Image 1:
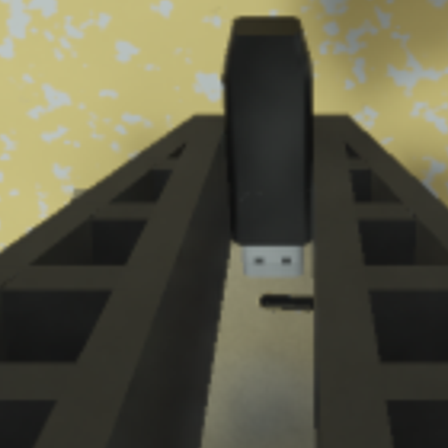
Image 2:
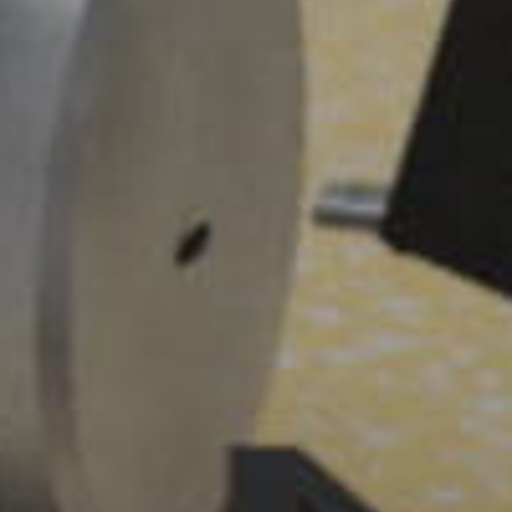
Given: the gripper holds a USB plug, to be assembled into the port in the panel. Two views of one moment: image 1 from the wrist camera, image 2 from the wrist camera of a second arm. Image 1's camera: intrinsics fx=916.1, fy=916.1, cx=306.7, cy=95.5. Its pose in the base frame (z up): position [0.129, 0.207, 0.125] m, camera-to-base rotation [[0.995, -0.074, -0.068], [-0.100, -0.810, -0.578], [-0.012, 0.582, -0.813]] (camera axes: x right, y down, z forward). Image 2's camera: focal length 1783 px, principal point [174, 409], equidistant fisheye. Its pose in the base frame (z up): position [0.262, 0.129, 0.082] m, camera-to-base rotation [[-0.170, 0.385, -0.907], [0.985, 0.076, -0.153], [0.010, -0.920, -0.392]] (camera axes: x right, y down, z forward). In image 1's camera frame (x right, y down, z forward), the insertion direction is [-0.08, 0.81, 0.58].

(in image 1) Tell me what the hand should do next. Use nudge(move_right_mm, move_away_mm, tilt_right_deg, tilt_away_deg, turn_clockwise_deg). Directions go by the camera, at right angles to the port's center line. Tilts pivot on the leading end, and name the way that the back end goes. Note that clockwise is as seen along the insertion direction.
nudge(2.5, 4.2, 5, 0, 1)
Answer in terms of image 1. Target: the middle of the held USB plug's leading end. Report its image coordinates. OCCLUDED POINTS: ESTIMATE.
[273, 271]
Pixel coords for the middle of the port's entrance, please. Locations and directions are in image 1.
[288, 302]
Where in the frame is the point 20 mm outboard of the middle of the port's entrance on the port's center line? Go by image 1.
[298, 200]
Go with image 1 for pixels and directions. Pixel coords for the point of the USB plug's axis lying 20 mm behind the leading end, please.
[270, 156]
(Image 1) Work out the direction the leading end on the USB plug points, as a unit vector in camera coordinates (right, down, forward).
[0.00, 0.82, 0.58]
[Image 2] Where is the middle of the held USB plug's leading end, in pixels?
[319, 203]
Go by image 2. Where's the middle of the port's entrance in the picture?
[193, 242]
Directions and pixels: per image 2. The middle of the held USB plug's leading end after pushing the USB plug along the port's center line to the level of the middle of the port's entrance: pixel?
[204, 189]
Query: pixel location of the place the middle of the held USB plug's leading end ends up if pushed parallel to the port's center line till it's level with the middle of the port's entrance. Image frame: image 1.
[269, 323]
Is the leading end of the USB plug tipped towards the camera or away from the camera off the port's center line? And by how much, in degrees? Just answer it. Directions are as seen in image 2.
4 degrees towards
